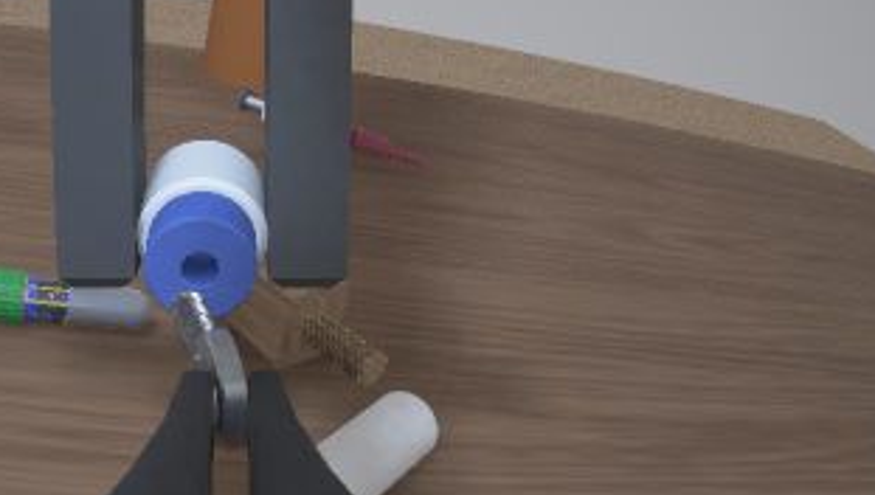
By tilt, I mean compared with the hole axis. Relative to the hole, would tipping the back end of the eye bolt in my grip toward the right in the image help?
No
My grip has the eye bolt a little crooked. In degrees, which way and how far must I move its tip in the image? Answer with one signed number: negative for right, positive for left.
-16°
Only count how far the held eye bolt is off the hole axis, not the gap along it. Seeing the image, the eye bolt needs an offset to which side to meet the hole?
The right
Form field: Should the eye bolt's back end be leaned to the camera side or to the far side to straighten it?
The back end should be leaned 9° to the camera side.
